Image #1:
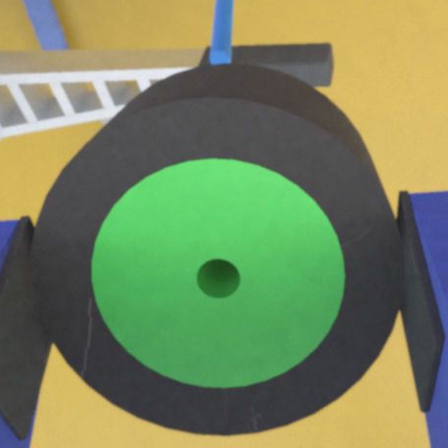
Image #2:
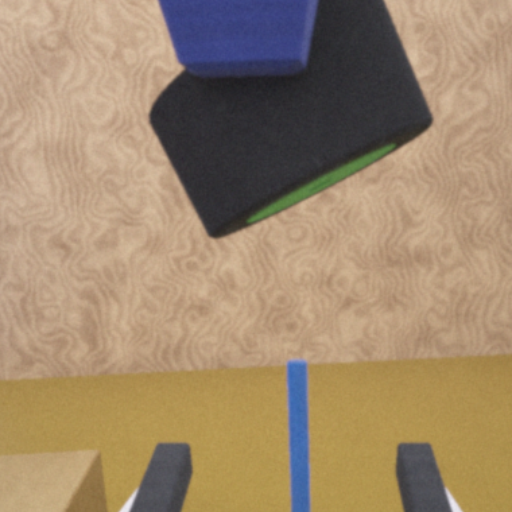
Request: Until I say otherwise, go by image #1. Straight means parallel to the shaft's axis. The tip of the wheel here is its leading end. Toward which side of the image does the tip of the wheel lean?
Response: Right
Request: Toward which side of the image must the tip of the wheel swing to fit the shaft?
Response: Left
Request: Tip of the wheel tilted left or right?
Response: Right
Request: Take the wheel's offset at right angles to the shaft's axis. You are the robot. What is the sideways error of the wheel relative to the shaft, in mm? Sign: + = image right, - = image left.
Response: +4 mm
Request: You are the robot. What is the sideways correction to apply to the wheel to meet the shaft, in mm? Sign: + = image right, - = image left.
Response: -4 mm
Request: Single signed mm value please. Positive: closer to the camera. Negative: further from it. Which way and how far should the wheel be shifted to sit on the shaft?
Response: 4
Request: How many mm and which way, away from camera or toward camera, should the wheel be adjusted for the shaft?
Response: 4 mm toward the camera.
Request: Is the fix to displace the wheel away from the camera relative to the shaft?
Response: No
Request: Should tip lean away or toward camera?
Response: toward
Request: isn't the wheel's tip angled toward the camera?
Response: no
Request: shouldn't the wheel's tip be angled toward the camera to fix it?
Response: yes
